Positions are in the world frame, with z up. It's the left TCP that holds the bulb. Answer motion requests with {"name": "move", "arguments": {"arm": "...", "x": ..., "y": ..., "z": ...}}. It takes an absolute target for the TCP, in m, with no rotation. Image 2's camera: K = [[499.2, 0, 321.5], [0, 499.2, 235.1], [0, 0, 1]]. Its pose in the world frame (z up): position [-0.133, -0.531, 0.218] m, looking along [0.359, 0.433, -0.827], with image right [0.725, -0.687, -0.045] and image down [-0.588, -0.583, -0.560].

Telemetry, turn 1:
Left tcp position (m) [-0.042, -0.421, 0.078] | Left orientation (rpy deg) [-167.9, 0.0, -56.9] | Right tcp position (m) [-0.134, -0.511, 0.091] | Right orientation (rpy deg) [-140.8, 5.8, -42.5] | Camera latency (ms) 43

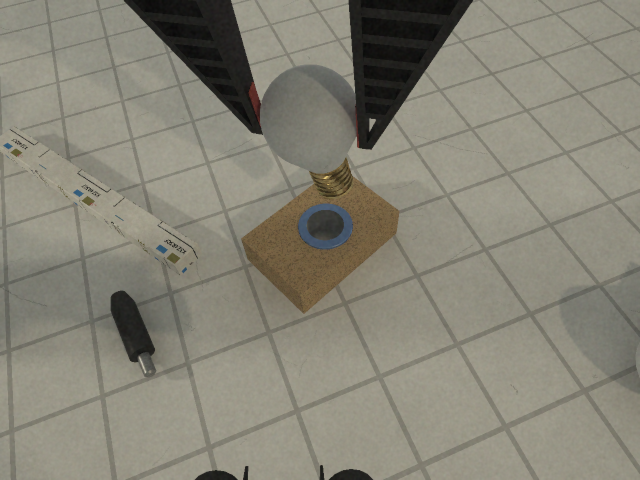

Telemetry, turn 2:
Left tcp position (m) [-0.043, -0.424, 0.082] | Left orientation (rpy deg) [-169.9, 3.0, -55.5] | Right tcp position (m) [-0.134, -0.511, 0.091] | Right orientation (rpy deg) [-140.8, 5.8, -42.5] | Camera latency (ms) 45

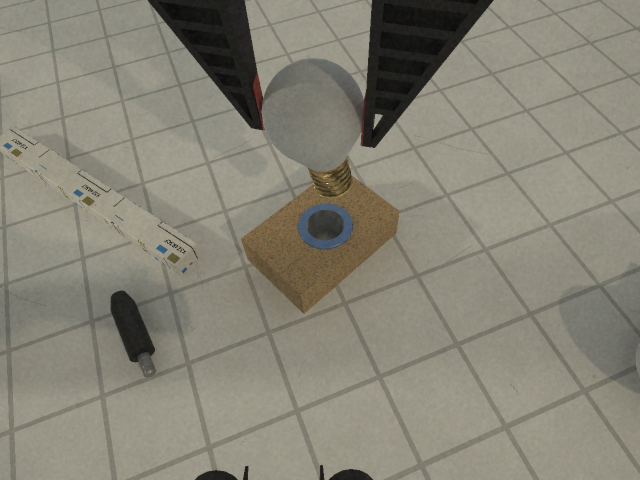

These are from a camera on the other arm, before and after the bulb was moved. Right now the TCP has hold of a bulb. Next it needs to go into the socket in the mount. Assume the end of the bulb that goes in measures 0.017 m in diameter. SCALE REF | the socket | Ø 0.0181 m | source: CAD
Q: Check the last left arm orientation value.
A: [-169.9, 3.0, -55.5]
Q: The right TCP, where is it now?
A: [-0.134, -0.511, 0.091]
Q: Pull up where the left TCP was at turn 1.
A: [-0.042, -0.421, 0.078]
